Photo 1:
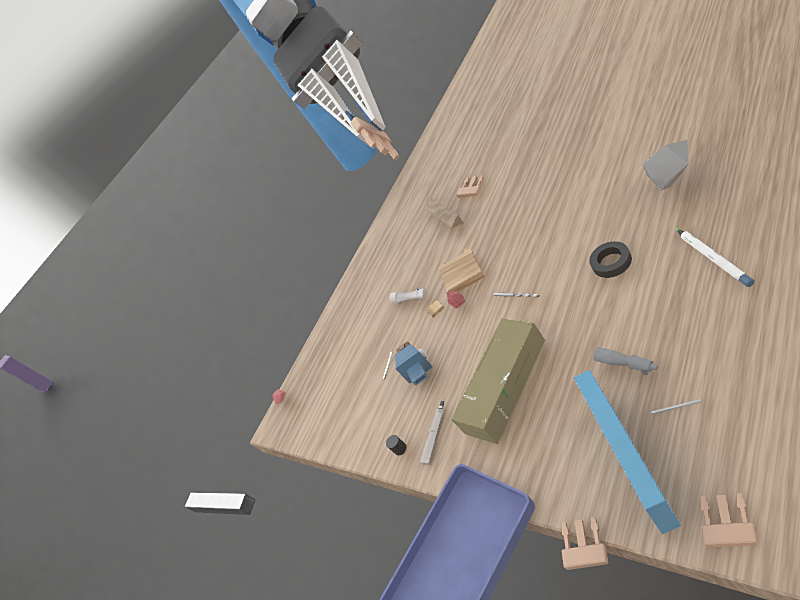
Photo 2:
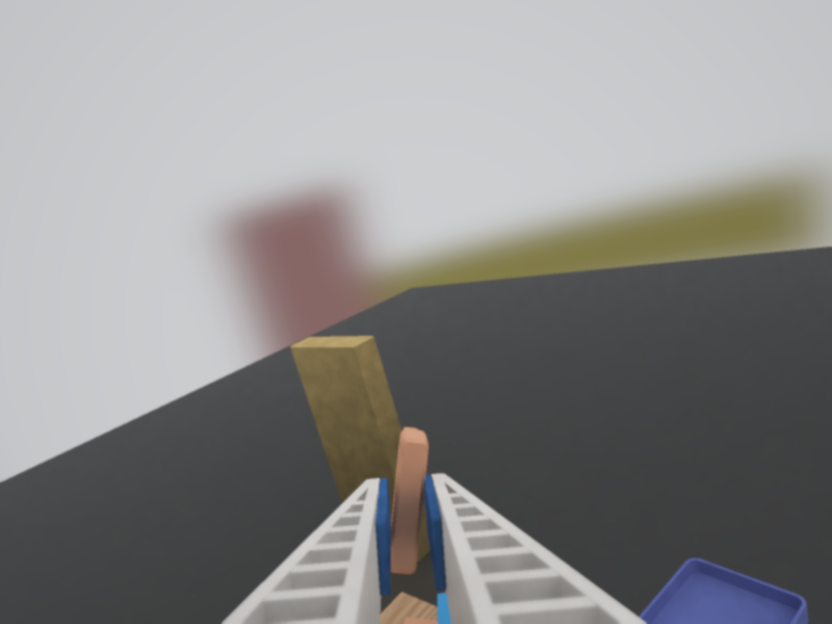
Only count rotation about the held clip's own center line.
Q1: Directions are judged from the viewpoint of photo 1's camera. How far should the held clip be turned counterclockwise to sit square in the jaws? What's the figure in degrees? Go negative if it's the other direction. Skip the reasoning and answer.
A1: -10

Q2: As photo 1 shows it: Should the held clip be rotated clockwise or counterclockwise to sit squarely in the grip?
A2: Clockwise
